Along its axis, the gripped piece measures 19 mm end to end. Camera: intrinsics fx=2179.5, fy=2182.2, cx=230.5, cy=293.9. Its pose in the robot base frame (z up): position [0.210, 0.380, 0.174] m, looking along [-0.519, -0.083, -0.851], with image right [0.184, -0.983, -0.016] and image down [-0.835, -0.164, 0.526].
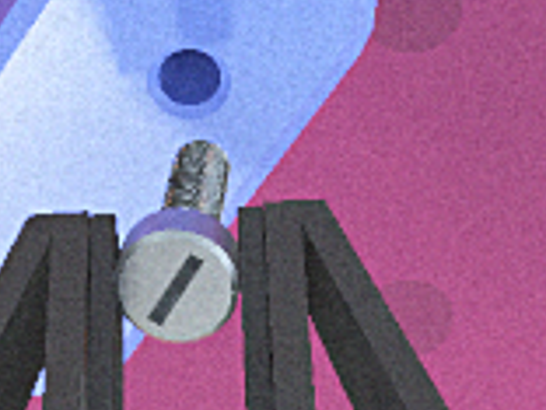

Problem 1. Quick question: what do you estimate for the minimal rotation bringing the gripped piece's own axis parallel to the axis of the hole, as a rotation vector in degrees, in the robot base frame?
[4, -4, 0]
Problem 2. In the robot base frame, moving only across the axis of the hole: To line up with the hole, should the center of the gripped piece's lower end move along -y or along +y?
+y
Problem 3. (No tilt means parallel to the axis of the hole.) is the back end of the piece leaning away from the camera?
no
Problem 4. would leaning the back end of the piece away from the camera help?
yes
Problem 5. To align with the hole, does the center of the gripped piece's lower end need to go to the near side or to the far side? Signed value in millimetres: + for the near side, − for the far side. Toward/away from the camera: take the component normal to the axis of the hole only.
2.8
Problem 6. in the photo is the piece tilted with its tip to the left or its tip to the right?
right
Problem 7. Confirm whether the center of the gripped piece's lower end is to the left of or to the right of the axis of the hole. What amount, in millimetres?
right, 1.2 mm
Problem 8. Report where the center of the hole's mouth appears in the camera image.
[189, 82]
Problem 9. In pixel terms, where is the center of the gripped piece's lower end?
[201, 165]
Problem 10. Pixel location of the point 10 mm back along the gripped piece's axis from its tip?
[188, 228]
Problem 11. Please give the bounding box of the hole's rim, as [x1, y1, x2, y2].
[157, 53, 220, 110]
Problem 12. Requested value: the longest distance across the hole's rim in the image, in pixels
63 px
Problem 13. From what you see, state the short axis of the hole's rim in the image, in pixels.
57 px
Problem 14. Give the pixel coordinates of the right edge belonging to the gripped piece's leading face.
[231, 168]
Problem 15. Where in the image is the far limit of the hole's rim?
[187, 110]
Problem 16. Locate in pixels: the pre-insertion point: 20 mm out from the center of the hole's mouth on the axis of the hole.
[178, 225]
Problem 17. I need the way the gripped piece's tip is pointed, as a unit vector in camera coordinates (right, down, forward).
[0.07, -0.45, 0.89]
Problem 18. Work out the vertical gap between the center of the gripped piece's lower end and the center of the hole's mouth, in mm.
6.8 mm
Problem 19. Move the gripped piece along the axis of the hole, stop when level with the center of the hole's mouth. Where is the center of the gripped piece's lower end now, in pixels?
[204, 119]
